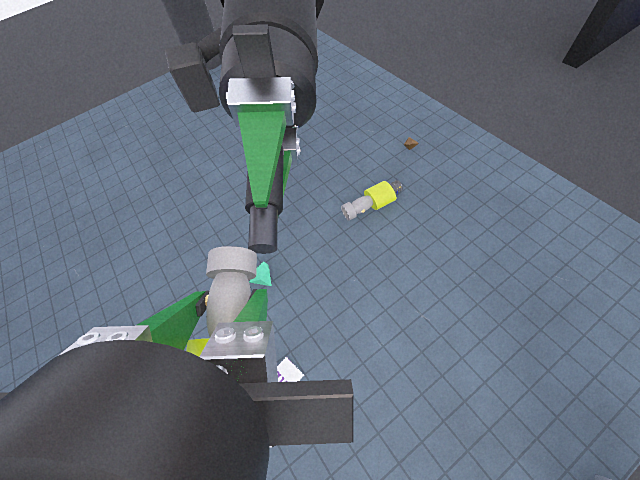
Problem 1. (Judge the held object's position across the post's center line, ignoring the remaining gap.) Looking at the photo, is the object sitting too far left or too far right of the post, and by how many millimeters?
Too far left, 14 mm
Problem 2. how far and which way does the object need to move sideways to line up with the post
14 mm right
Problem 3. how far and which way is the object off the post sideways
14 mm left
